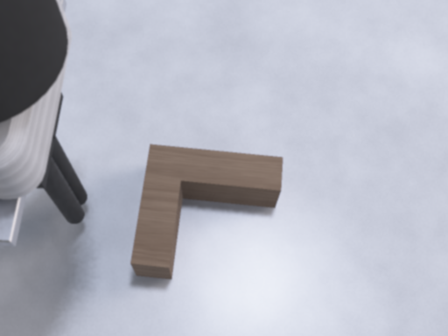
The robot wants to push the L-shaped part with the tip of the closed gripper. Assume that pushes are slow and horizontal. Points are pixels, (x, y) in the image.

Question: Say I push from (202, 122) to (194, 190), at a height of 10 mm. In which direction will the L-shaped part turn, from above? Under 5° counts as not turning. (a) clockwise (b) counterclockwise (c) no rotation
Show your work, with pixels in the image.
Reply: In the image, it goes mostly down.
The center of mass is at (192, 196).
The push's line passes through the center of mass.
Pushing down, through the center of mass, slides it with almost no turn.
Answer: c
